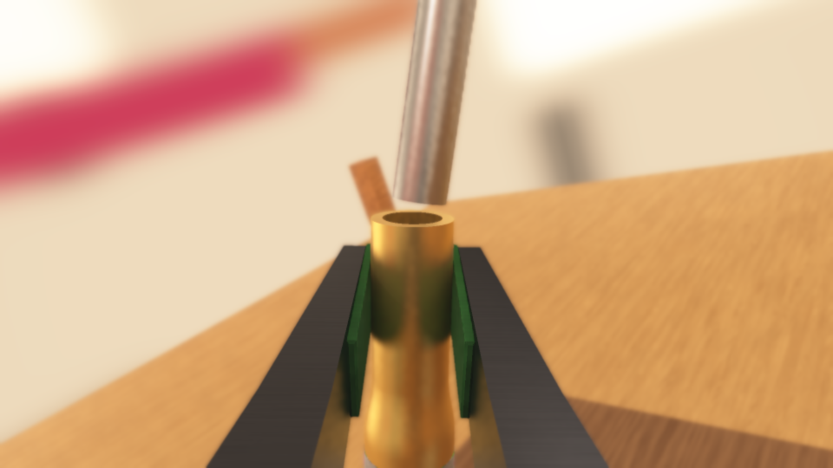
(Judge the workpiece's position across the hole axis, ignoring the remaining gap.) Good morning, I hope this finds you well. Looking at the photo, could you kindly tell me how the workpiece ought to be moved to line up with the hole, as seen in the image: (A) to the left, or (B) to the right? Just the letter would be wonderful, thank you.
A

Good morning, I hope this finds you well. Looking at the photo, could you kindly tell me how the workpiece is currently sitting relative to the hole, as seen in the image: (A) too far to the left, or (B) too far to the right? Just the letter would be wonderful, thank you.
B

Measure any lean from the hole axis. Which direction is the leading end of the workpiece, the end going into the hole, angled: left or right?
left

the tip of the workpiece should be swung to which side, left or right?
right

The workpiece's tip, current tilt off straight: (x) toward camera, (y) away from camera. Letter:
x
